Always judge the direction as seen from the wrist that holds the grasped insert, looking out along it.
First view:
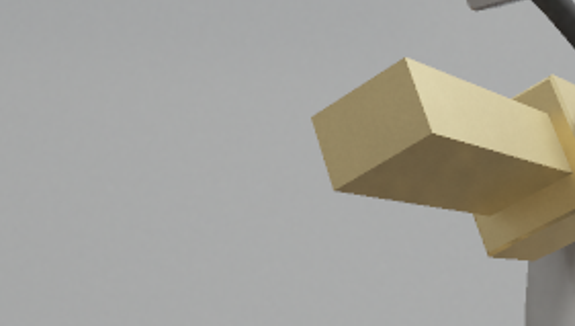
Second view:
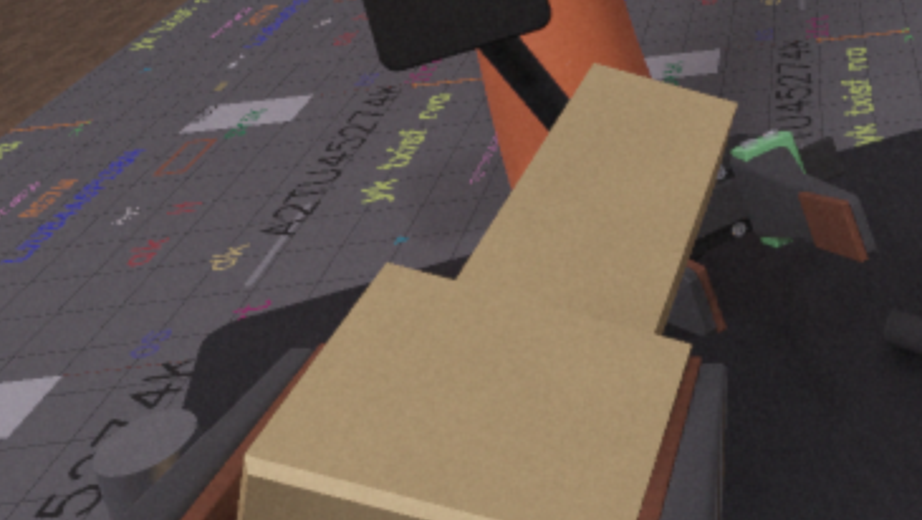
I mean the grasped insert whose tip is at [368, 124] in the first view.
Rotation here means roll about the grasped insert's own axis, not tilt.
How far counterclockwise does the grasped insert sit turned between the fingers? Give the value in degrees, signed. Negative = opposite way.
-13
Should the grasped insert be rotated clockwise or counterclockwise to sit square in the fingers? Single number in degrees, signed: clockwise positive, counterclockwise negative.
-13
